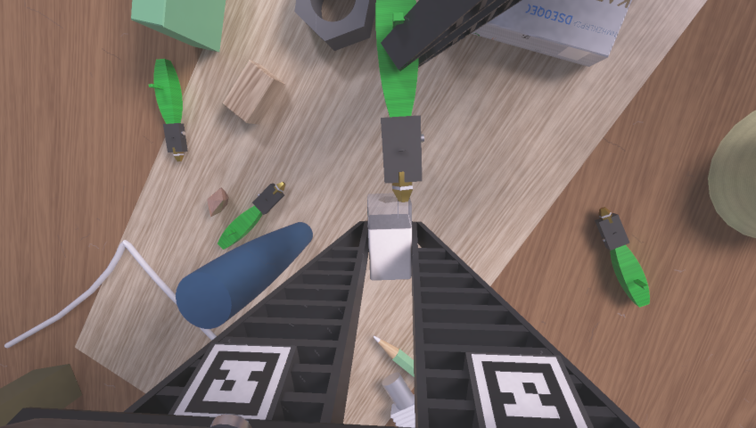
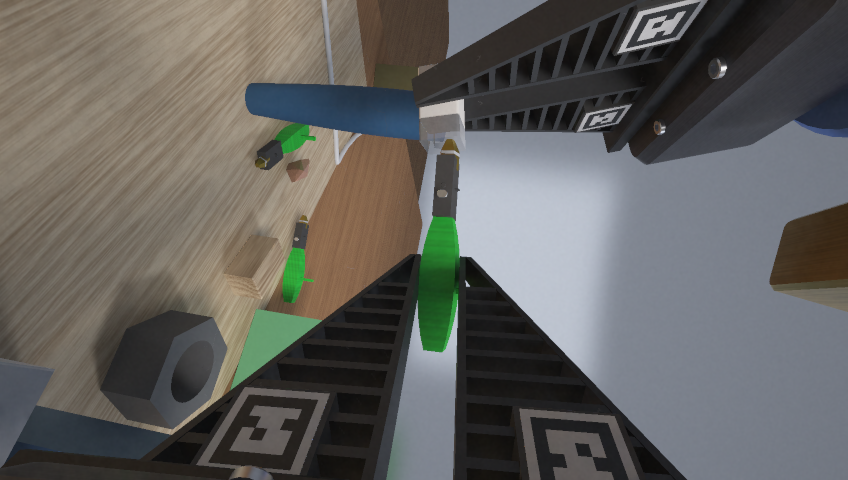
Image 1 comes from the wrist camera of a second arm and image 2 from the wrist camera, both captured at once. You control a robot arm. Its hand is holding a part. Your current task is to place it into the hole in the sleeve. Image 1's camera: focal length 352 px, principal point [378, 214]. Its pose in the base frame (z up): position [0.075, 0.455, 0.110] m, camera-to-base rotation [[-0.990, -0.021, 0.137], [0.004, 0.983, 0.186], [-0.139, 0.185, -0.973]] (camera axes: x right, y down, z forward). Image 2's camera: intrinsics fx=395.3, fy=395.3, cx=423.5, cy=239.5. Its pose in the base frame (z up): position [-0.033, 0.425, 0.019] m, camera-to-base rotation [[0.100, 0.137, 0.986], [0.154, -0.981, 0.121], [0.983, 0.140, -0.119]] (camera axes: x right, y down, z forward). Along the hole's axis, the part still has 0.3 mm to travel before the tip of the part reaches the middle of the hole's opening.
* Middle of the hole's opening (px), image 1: [388, 199]
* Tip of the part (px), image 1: [403, 201]
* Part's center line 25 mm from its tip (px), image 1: [399, 112]
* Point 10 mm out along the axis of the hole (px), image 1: [388, 166]
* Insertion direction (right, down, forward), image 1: [0.03, 0.94, 0.35]
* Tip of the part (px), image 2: [450, 140]
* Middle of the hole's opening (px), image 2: [443, 145]
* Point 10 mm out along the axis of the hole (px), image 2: [444, 176]
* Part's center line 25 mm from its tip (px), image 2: [444, 222]
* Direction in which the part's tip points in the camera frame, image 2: [0.08, -0.99, 0.08]
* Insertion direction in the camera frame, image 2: [-0.02, -0.99, 0.14]
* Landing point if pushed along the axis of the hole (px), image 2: [450, 139]
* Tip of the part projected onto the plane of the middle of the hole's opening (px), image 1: [403, 202]
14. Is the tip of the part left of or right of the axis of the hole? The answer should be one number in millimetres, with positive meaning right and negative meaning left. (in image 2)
2.2
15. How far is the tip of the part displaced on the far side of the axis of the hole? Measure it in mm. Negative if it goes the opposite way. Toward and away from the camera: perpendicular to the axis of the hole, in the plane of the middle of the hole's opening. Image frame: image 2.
-4.7
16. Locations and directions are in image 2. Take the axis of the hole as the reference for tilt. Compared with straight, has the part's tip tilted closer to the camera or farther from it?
Closer to the camera.
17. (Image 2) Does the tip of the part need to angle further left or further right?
Further left
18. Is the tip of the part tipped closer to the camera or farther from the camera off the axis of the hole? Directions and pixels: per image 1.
Closer
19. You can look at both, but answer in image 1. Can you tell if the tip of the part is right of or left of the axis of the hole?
Right
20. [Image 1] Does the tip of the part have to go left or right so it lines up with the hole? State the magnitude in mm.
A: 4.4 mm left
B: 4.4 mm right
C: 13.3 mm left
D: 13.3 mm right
A
